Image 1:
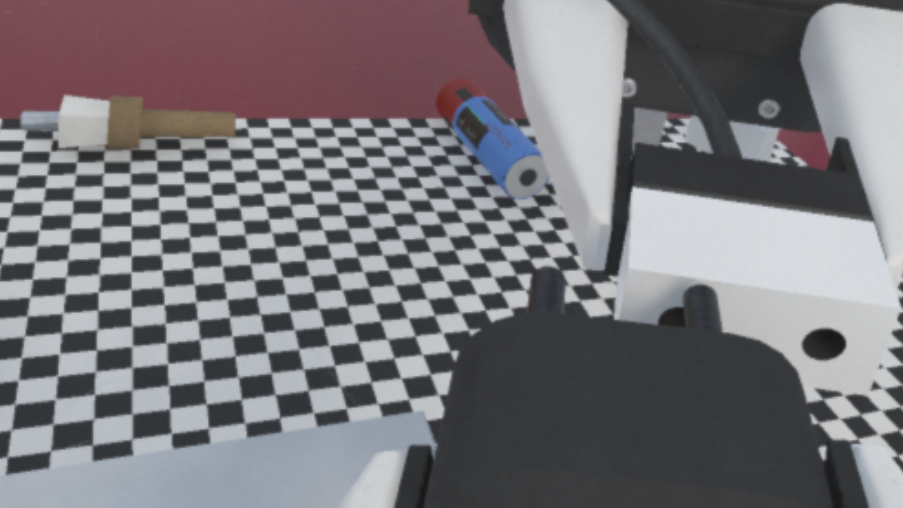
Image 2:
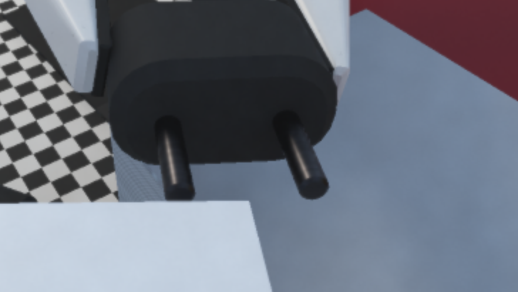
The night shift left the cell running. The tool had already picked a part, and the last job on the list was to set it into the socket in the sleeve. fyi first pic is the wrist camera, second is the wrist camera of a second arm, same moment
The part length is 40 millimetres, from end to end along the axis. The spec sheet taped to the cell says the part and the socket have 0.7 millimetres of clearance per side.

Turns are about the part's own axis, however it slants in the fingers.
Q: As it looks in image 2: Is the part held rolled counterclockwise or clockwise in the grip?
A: Counterclockwise

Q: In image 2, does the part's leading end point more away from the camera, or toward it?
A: Toward

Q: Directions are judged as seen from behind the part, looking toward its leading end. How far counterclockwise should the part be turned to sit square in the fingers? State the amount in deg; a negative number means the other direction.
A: 10

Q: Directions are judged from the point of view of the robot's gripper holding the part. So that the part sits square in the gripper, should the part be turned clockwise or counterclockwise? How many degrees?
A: Counterclockwise, 10°

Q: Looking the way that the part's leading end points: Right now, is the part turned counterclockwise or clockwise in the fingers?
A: Clockwise
